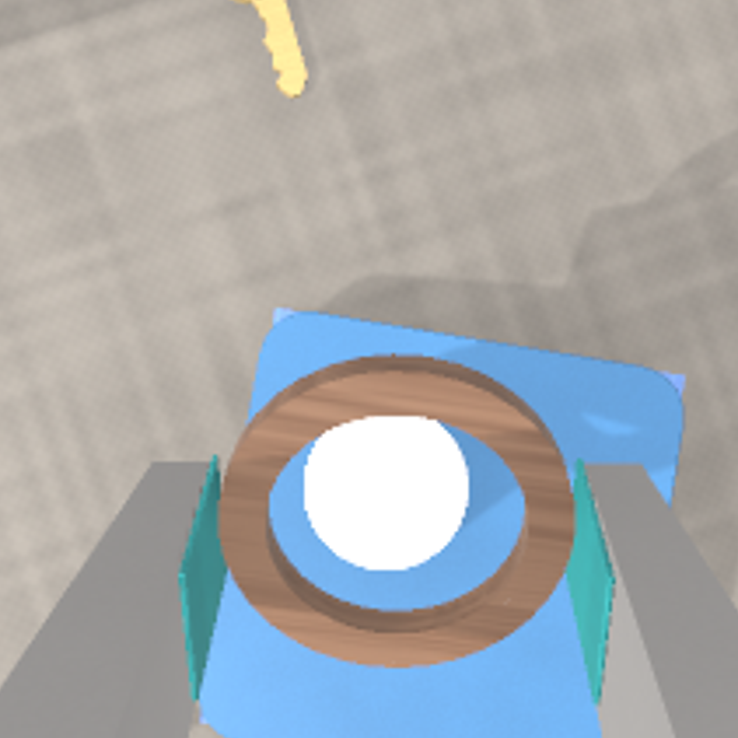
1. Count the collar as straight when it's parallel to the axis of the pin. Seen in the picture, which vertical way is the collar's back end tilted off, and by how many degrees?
Down, 32.5°

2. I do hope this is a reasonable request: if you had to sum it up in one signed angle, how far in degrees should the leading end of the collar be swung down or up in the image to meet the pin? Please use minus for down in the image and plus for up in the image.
-32.5°

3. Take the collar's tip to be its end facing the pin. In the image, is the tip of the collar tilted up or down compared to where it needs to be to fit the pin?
up

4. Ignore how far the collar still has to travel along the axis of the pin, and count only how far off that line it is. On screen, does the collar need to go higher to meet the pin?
Yes

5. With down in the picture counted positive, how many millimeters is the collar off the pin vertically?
3 mm

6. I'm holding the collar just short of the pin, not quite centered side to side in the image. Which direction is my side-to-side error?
Rightward.

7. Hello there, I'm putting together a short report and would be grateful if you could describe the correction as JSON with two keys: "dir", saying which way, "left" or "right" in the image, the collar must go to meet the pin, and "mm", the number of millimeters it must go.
{"dir": "left", "mm": 4}

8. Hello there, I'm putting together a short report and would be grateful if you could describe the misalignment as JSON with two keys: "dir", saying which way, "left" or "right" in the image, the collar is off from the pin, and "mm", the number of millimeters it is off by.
{"dir": "right", "mm": 4}
